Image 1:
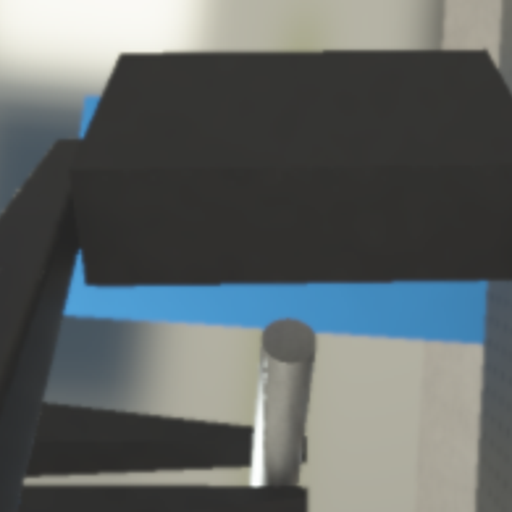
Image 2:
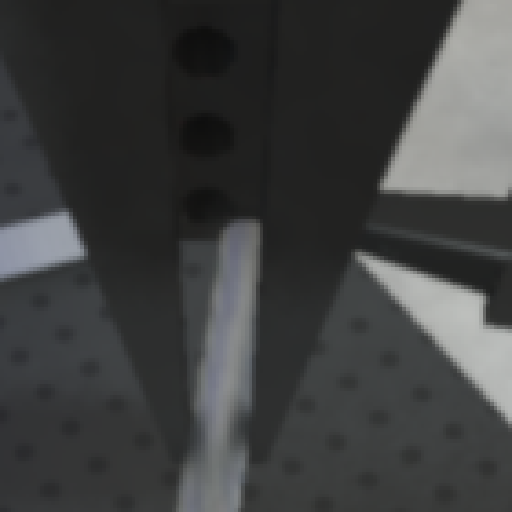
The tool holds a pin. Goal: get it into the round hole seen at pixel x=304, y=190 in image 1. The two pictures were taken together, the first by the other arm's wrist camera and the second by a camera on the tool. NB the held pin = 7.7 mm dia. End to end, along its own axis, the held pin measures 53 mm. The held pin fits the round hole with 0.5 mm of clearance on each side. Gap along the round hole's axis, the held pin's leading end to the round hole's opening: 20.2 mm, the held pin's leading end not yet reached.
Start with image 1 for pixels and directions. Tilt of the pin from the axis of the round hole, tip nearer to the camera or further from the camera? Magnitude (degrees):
7° nearer
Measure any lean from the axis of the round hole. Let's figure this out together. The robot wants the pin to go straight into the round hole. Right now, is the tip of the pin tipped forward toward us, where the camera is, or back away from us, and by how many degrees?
Forward toward us, 7 degrees.
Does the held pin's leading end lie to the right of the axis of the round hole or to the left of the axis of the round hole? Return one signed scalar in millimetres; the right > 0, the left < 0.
-2.2
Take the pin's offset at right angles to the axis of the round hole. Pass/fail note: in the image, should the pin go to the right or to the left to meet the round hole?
To the right
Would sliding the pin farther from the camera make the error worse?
No
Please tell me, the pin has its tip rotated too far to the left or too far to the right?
Too far to the right.
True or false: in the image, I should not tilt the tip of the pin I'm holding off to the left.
False
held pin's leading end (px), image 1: (289,340)
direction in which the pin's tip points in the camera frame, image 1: [0.08, -0.84, -0.54]
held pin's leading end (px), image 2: (248,240)
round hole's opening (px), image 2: (206,137)
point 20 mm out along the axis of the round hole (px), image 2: (205,249)
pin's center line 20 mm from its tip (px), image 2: (231,356)
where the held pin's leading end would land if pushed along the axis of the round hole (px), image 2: (247,125)
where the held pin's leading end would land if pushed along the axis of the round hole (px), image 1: (288,217)
